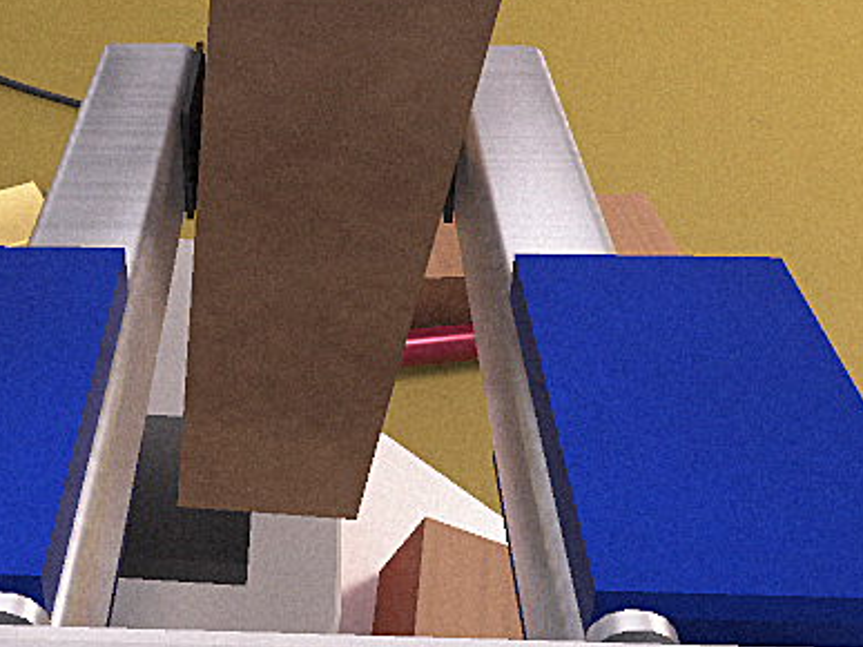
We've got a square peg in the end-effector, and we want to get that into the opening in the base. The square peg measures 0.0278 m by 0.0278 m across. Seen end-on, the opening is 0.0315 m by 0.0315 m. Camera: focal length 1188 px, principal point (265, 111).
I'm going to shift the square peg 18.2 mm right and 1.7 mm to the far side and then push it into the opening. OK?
No. That move goes the wrong way. Tilt the square peg's back end 3.2° left, pivoting on its tip. Move the square peg 18.2 mm left and 1.7 mm to the far side. Then guide it straight in.
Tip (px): (270, 433)
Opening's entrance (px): (162, 493)
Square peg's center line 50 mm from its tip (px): (302, 234)
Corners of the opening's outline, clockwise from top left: (87, 410), (257, 421), (246, 586), (56, 574)
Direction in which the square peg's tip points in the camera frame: [-0.08, 0.72, 0.69]
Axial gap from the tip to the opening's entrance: 21.0 mm
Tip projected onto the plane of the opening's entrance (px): (266, 500)
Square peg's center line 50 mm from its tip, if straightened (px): (281, 227)
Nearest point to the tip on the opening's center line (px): (158, 426)
